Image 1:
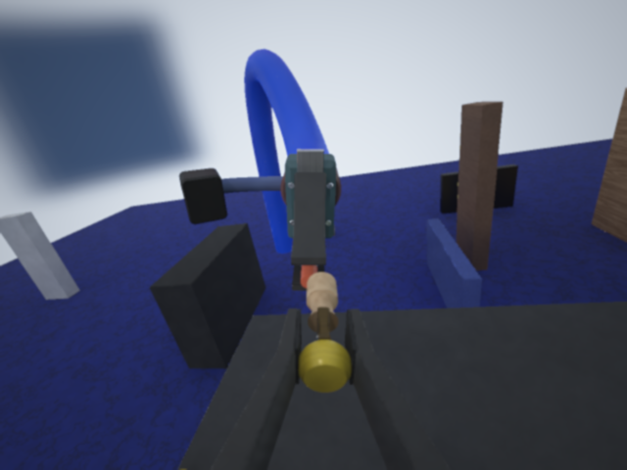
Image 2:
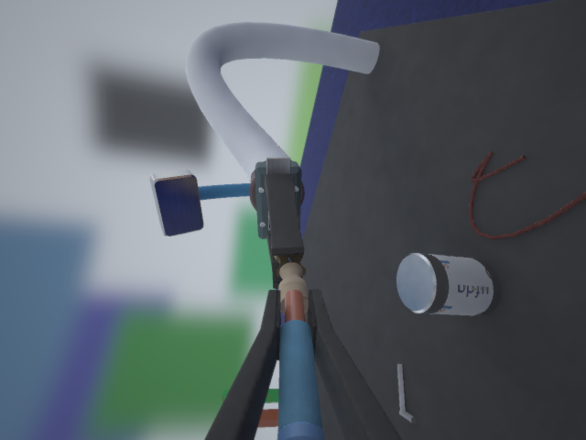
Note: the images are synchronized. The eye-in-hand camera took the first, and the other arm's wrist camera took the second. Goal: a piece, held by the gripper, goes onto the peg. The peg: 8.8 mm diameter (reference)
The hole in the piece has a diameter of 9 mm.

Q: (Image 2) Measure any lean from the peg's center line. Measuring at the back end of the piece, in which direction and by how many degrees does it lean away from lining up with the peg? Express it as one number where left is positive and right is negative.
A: +3°
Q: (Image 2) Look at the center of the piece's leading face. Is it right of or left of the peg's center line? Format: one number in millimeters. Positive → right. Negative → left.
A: 0
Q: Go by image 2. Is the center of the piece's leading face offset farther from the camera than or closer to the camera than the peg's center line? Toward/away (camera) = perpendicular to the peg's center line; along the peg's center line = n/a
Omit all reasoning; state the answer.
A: Farther
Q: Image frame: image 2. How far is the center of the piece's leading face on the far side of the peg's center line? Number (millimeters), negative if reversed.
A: +7
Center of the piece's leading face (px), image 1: [321, 283]
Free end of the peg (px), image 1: [309, 282]
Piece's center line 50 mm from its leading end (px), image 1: [324, 367]
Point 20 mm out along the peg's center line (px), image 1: [308, 309]
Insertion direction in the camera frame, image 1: [0.01, -0.50, 0.87]
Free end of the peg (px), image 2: [293, 296]
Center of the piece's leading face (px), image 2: [295, 306]
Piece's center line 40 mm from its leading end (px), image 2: [289, 259]
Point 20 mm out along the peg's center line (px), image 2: [292, 271]
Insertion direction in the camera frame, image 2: [0.02, 0.43, -0.90]
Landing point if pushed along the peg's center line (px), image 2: [295, 307]
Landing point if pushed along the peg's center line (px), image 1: [321, 283]
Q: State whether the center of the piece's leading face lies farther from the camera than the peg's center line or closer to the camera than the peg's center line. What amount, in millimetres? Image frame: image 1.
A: Farther, 1 mm
